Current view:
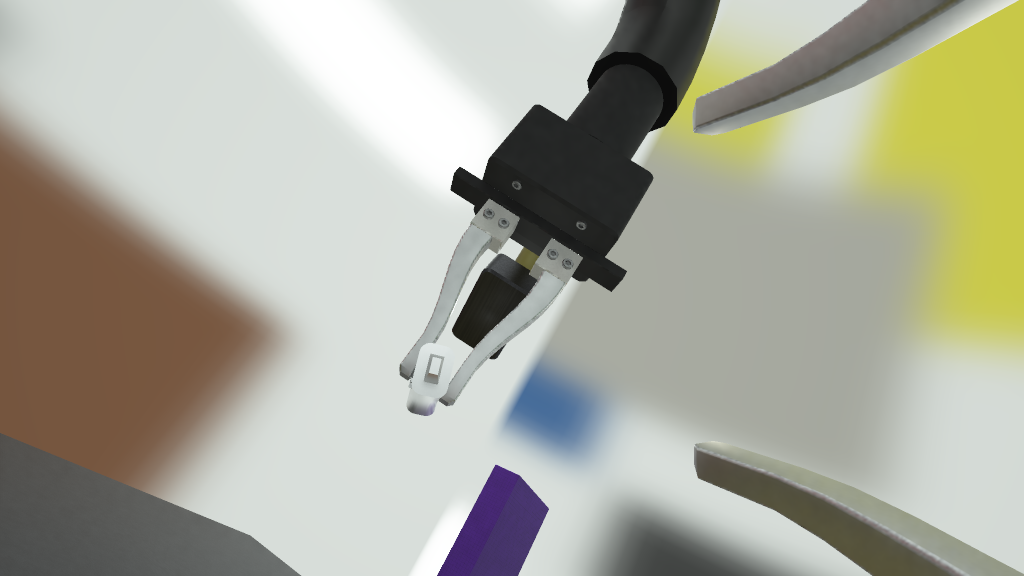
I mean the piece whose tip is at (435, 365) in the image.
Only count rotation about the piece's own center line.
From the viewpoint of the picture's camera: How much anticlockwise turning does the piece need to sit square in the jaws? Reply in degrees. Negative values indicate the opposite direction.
-20.7
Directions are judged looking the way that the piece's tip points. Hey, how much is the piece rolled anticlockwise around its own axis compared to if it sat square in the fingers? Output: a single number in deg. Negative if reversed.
-20.7
